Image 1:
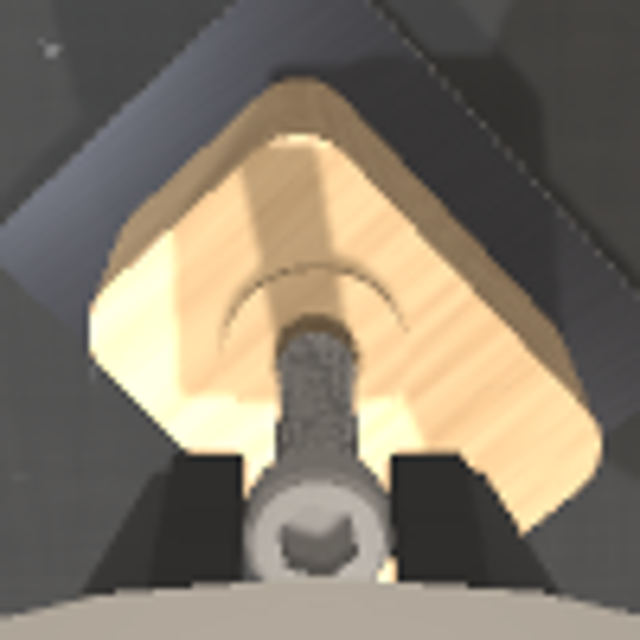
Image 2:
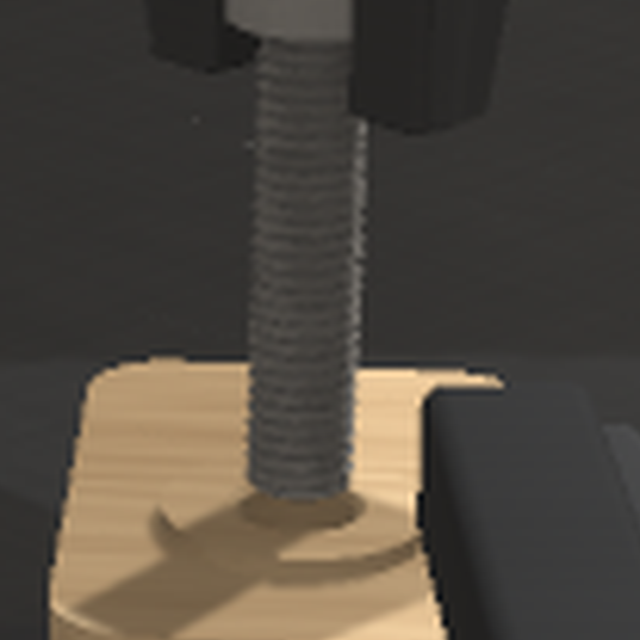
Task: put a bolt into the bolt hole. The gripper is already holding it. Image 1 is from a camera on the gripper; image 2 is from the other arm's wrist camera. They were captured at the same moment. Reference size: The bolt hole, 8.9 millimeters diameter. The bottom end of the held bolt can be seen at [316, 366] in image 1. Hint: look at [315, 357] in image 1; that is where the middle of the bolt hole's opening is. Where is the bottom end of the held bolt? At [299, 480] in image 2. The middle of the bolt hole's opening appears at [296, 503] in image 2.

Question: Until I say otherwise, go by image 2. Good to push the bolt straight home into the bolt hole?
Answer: Yes. It's lined up and straight, so push it straight in.
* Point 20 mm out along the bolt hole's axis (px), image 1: [315, 431]
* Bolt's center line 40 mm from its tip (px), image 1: [318, 536]
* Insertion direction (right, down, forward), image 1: [0.03, -0.36, 0.93]
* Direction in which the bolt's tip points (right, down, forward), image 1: [0.03, -0.36, 0.93]
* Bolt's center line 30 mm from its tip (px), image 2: [312, 89]
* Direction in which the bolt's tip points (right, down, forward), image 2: [0.01, 0.94, 0.34]
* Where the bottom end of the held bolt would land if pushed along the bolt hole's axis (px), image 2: [298, 502]
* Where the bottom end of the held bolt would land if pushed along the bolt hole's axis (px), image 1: [316, 360]
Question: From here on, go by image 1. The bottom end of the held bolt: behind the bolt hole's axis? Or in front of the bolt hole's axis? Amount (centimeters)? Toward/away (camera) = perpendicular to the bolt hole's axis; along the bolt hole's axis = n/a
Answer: Behind, 0.03 cm
